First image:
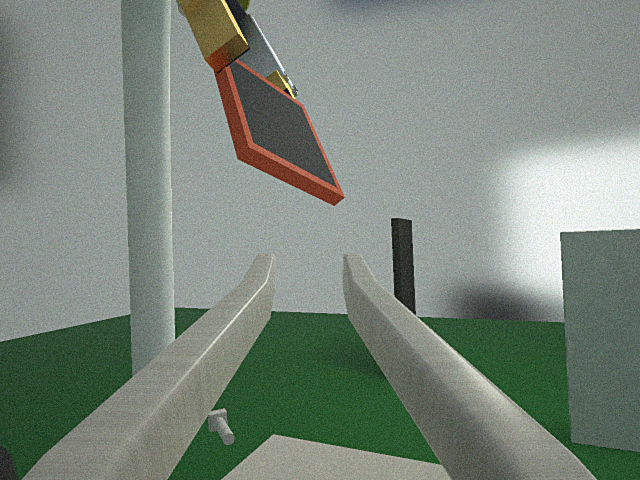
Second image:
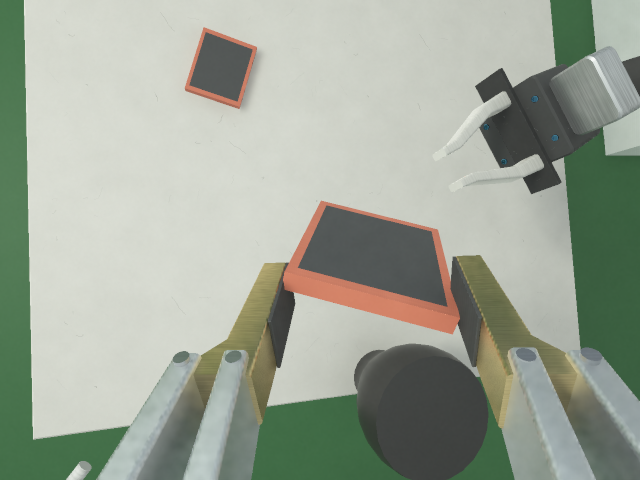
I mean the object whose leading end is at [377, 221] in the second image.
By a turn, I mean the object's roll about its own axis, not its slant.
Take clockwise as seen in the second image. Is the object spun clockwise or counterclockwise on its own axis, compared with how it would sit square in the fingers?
clockwise
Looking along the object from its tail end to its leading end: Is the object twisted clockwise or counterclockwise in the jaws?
clockwise
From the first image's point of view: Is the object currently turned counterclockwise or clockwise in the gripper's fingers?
counterclockwise
